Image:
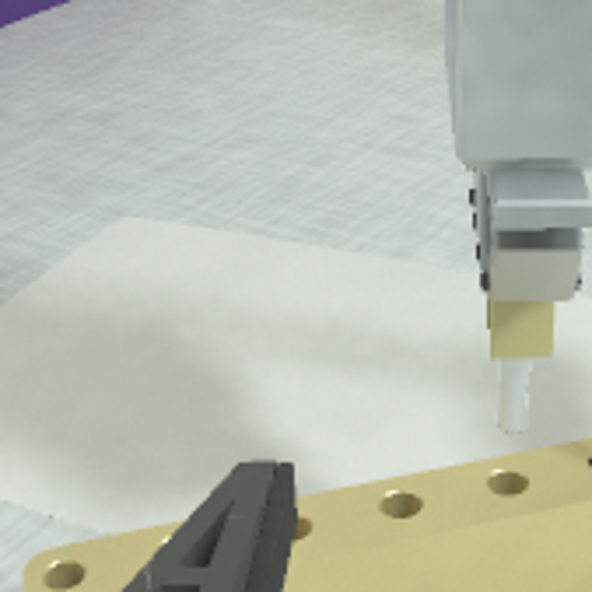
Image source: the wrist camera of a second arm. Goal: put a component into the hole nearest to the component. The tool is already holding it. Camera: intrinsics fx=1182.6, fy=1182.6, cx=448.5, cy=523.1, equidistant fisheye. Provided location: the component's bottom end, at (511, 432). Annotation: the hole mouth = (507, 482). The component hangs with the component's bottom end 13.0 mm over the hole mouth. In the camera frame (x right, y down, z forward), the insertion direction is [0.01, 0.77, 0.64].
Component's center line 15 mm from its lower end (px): (513, 387)
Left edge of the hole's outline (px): (487, 481)
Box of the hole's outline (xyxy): [487, 469, 527, 494]
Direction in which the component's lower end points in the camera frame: [0.00, 0.74, 0.67]
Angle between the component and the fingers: 3°
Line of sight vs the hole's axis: 52°
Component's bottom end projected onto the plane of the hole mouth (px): (510, 470)

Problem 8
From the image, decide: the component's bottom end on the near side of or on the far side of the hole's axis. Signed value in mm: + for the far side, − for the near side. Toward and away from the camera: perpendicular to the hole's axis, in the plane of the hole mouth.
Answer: +5

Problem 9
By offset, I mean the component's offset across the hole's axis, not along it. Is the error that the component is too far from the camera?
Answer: Yes
